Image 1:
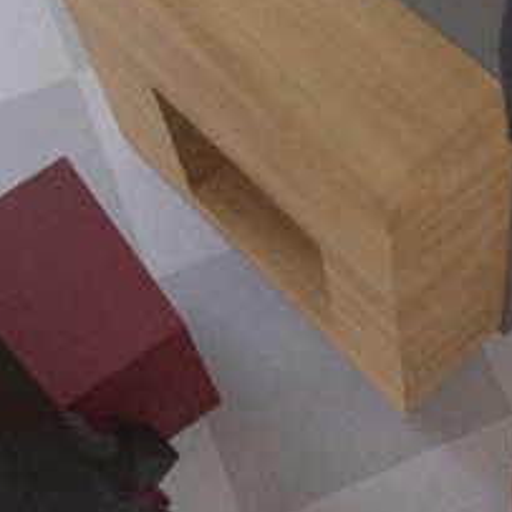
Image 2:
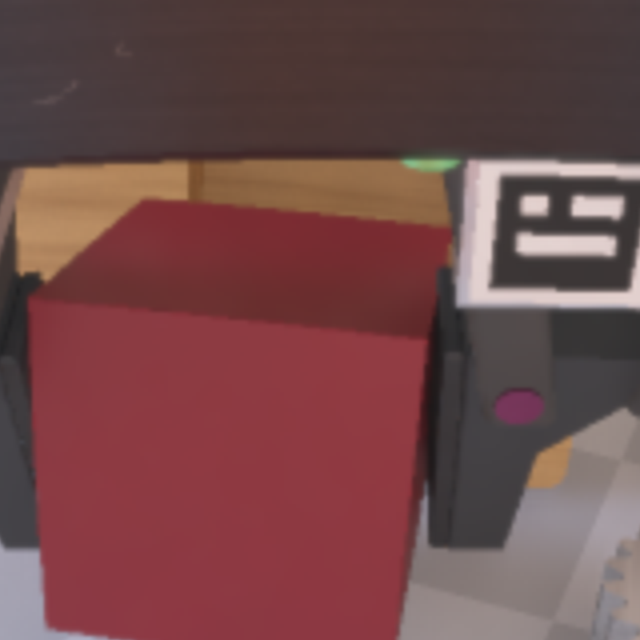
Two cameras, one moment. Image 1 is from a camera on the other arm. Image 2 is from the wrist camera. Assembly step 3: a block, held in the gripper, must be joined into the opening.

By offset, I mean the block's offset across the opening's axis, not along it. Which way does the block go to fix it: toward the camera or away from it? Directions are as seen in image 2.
Toward the camera, 4.0 mm.

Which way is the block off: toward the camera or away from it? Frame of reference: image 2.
Away from the camera, 4.0 mm.

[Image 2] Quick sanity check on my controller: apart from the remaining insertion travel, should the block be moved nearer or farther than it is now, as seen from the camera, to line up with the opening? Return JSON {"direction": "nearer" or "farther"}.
{"direction": "nearer"}

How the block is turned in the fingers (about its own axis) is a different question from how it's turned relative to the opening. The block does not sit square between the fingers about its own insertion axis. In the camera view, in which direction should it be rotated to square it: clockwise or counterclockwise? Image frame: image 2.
Counterclockwise

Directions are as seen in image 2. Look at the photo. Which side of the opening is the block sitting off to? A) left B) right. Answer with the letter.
A

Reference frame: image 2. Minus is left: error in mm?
-4.8 mm

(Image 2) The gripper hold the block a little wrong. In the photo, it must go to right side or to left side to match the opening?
Right side

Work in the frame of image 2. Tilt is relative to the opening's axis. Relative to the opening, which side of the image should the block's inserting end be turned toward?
Left
